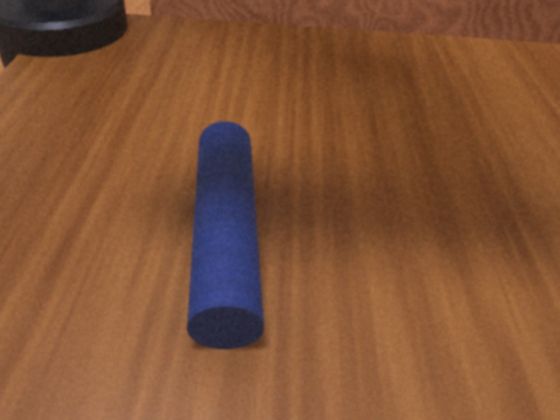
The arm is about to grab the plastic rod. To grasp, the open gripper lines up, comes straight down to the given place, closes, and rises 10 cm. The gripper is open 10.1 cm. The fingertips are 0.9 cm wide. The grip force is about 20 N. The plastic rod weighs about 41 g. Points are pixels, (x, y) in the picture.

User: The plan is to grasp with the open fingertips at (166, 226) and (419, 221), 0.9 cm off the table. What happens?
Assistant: It's held firmly, and lifts cleanly.
